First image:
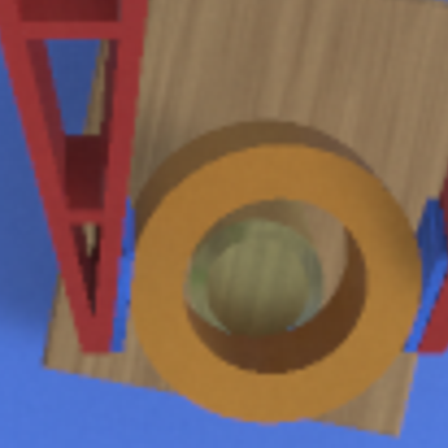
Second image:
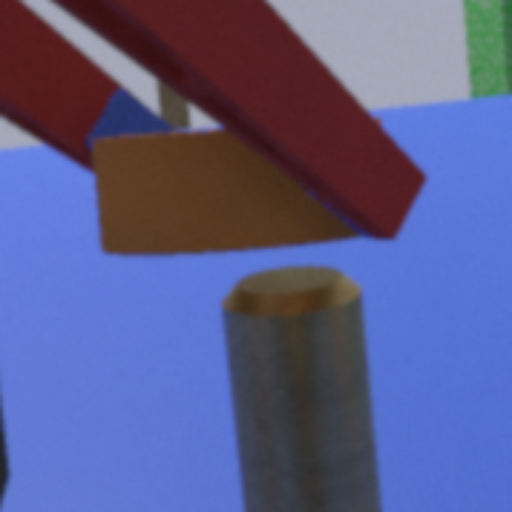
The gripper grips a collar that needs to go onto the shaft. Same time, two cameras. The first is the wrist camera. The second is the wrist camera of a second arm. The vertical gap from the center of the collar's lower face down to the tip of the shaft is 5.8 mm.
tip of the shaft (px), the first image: (257, 289)
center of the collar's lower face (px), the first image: (259, 254)
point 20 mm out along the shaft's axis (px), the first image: (261, 326)
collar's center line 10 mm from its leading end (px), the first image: (271, 280)
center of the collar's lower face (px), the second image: (245, 240)
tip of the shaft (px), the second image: (289, 279)
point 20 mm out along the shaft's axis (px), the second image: (271, 108)
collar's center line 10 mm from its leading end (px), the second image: (238, 151)
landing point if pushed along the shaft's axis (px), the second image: (250, 289)
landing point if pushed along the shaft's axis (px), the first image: (258, 245)
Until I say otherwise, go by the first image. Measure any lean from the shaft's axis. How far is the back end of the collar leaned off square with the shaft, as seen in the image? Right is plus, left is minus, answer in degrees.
7°
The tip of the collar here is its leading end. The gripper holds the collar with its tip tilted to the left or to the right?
The tip is tilted to the left.
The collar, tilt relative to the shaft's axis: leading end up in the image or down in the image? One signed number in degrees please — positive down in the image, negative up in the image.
-6
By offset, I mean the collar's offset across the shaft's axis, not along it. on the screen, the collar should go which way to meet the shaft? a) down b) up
a
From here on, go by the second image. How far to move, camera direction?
2.9 mm away from the camera.
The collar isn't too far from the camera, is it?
No, it isn't.
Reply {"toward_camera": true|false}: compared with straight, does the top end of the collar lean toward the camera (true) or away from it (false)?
{"toward_camera": false}
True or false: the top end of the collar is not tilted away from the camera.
False
